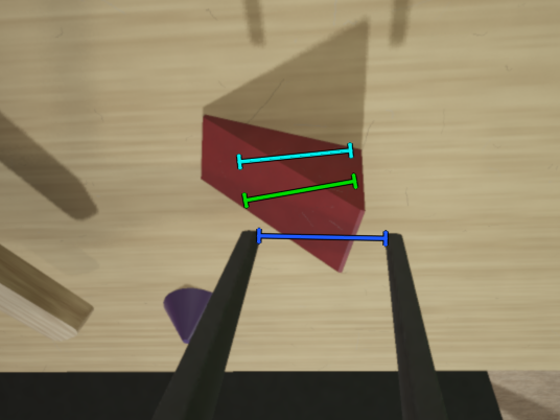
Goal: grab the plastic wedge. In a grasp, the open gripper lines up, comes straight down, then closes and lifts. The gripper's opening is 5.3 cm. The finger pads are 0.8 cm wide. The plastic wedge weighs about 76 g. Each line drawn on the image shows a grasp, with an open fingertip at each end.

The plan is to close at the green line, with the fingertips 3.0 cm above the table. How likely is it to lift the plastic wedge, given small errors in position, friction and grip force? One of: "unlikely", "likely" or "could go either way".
unlikely
